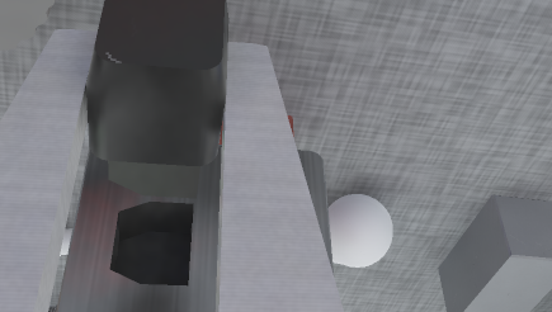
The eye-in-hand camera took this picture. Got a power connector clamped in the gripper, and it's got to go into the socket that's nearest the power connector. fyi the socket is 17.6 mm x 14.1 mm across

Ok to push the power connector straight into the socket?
Yes. It's lined up and straight, so guide it straight in.
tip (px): (156, 153)
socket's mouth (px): (153, 241)
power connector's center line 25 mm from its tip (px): (162, 39)
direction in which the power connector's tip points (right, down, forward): [-0.18, 0.70, 0.69]
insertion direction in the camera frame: [-0.17, 0.70, 0.69]
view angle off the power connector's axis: 38.4°

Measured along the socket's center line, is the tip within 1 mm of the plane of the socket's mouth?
no
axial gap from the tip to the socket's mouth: 2.65 cm
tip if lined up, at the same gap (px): (156, 151)
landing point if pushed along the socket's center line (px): (153, 242)
